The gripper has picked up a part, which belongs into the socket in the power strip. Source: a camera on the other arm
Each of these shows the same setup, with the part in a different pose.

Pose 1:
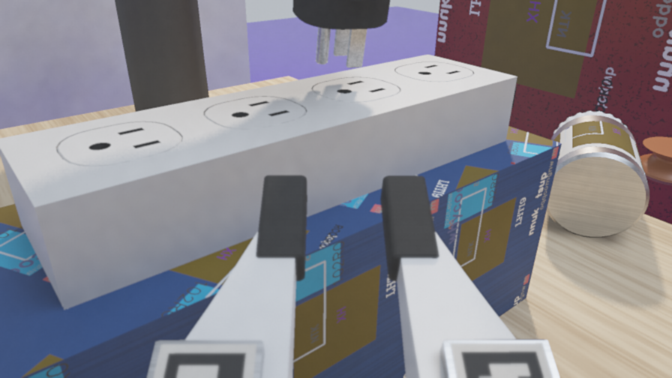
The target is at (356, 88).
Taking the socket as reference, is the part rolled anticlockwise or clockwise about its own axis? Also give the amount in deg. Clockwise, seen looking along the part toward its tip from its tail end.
Clockwise, 16°

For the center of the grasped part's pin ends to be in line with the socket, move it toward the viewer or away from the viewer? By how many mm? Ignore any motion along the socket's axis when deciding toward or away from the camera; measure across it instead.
Toward, 8.2 mm

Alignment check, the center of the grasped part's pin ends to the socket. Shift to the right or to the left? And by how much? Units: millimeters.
Right, 8.3 mm

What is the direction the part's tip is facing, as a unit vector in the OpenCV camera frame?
[-0.10, 0.83, 0.56]

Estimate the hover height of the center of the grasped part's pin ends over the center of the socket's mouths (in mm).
8.2 mm

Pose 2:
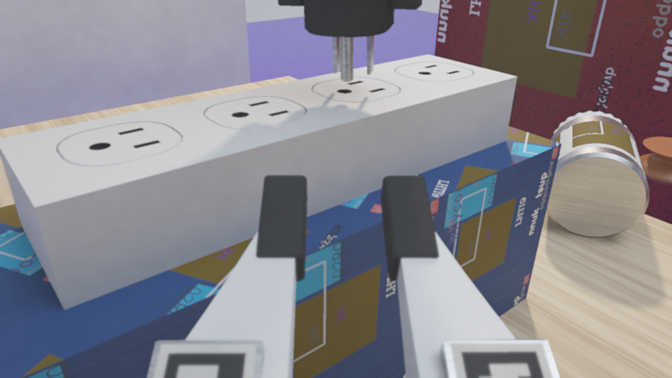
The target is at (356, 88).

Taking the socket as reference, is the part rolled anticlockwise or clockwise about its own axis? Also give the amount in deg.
Anticlockwise, 37°

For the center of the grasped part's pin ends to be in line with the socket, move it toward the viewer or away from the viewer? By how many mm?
Away, 7.2 mm

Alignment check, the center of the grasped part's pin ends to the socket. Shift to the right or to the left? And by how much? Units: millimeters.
Right, 2.2 mm

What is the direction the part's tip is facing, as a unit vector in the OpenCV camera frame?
[0.02, 0.89, 0.46]

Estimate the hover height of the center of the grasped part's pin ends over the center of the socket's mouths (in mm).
6.9 mm

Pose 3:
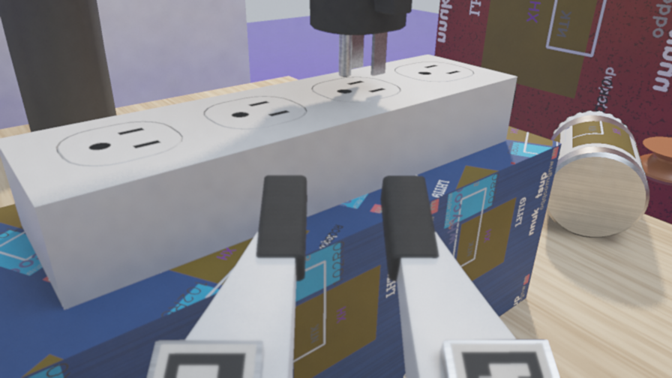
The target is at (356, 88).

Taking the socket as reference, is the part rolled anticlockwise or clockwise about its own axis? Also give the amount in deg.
0°

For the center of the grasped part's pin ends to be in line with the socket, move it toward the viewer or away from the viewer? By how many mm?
0.0 mm

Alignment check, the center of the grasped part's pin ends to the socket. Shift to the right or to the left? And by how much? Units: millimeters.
0.0 mm

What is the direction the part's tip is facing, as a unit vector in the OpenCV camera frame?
[-0.01, 0.89, 0.46]

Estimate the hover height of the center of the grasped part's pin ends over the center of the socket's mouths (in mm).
5.9 mm

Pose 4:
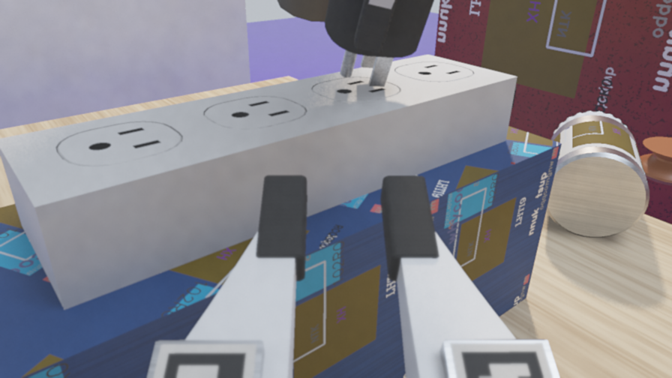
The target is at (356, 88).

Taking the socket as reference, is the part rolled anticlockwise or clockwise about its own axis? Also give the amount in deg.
Clockwise, 25°

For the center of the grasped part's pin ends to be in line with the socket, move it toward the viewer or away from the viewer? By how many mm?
Toward, 5.7 mm

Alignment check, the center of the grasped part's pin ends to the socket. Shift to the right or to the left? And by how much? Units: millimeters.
Left, 1.2 mm

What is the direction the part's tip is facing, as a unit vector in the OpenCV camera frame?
[-0.20, 0.70, 0.69]

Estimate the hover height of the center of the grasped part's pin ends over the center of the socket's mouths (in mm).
3.5 mm

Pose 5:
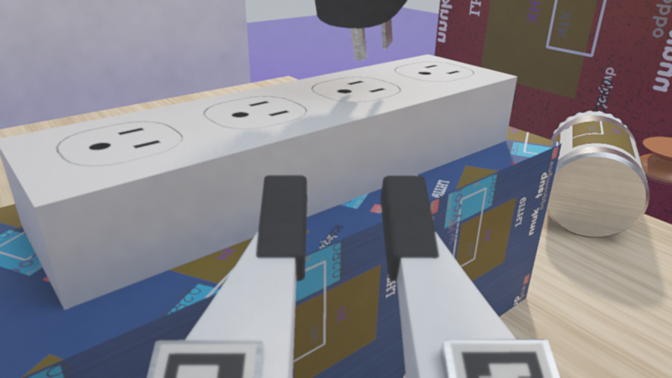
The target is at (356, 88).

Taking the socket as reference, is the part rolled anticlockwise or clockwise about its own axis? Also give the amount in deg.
Anticlockwise, 24°

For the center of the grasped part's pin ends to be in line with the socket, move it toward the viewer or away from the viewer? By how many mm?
Toward, 3.6 mm

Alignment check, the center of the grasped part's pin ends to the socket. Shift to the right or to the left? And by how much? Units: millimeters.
Left, 3.6 mm

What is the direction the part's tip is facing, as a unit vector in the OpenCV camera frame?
[0.12, 0.72, 0.68]

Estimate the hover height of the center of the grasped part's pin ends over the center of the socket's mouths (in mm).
13.9 mm

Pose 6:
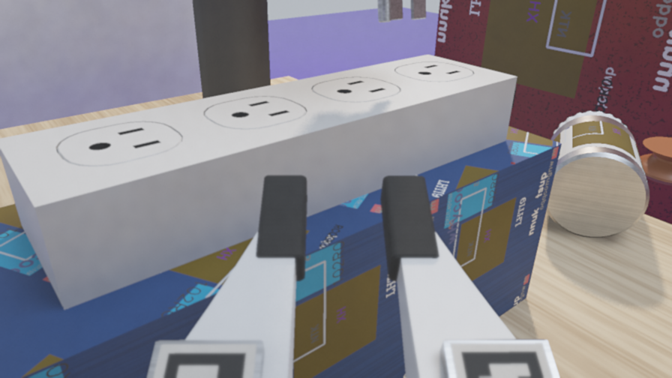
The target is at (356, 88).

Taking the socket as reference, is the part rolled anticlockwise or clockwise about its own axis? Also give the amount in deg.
Clockwise, 3°

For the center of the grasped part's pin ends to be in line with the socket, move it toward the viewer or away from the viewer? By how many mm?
Toward, 7.4 mm

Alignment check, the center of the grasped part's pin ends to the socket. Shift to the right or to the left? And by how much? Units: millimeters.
Left, 14.1 mm

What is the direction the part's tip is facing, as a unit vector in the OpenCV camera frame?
[0.08, 0.94, 0.33]

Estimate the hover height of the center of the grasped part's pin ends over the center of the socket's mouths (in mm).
24.4 mm

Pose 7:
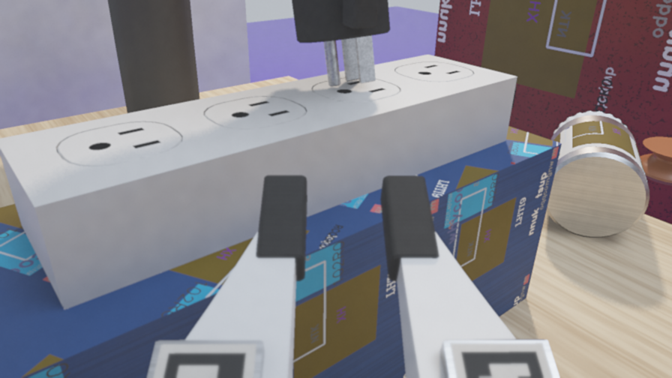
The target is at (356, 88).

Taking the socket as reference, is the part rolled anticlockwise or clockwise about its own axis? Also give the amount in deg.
Clockwise, 15°

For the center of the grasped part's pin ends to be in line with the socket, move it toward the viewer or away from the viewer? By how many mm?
Toward, 2.8 mm

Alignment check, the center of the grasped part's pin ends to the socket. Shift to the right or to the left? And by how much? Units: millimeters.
Right, 3.0 mm

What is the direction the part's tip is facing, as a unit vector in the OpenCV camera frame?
[0.11, 0.94, 0.32]

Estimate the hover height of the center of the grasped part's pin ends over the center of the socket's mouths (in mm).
1.3 mm

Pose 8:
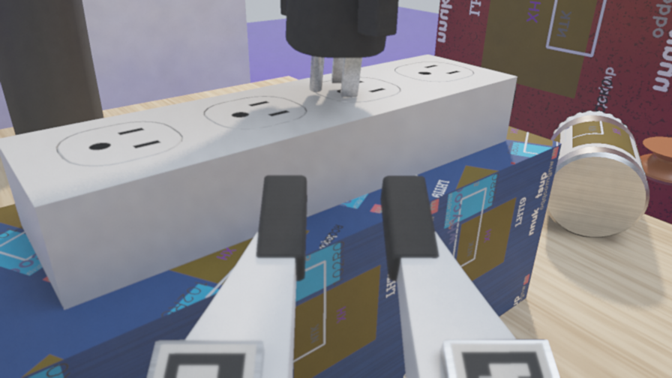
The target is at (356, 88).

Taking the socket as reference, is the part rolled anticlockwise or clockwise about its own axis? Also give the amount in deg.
Clockwise, 23°

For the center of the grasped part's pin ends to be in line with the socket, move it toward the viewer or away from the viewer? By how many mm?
Away, 6.9 mm

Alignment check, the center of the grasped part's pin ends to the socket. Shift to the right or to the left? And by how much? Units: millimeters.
Right, 9.6 mm

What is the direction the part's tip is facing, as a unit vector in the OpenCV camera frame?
[-0.09, 0.83, 0.54]

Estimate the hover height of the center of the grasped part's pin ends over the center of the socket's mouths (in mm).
1.3 mm
